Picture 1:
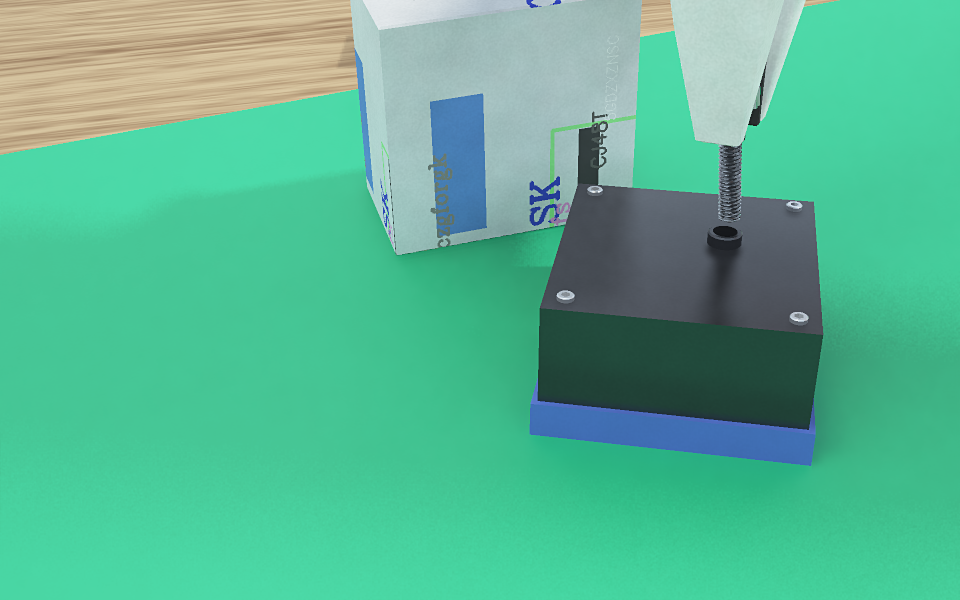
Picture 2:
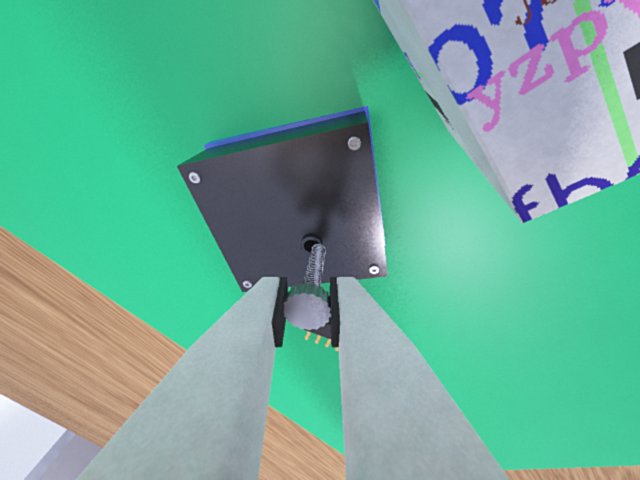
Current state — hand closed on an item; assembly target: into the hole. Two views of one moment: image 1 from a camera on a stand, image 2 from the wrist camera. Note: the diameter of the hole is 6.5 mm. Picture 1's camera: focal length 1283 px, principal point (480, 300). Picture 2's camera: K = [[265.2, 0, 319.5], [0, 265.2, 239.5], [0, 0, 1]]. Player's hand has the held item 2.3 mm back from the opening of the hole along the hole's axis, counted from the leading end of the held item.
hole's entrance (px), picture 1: (725, 231)
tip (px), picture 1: (729, 218)
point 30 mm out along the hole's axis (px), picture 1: (736, 123)
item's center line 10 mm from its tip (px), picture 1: (729, 182)
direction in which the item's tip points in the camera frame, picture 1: [0.08, 0.88, 0.46]
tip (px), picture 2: (318, 249)
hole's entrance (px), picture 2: (311, 246)
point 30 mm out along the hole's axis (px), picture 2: (299, 298)
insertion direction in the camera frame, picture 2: [0.10, -0.54, 0.83]
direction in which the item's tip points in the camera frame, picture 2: [0.09, -0.47, 0.88]
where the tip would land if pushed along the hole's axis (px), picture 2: (319, 246)
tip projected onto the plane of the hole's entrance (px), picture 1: (728, 225)
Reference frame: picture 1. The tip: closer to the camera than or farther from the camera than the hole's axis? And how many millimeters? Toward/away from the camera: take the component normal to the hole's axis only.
3.4 mm farther
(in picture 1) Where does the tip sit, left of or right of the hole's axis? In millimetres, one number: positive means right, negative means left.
0.8
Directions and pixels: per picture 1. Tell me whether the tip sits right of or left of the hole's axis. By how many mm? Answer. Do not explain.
0.8 mm right
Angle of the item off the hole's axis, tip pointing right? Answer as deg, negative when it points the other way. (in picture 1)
5
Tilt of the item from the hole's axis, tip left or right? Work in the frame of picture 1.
right
